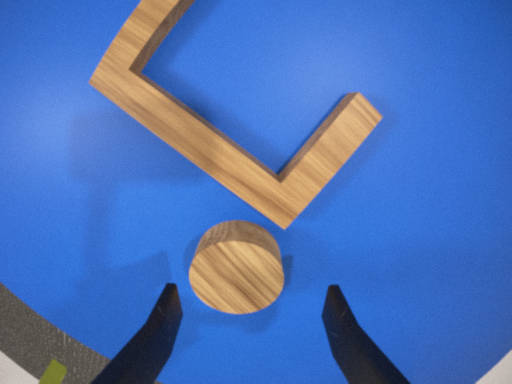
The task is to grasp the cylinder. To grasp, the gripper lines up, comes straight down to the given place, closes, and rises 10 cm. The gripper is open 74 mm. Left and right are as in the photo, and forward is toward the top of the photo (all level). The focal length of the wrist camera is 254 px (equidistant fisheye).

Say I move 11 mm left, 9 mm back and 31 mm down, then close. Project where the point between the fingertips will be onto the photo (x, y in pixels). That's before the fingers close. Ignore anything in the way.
[234, 279]

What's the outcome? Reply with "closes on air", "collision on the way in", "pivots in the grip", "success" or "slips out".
success
